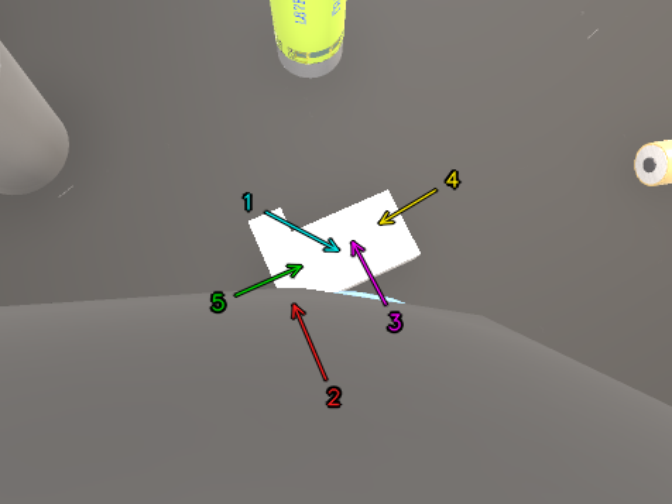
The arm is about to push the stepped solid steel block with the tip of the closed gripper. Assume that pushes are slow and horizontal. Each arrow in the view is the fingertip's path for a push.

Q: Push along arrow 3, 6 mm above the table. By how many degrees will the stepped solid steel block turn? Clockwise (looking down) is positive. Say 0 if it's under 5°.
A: -38
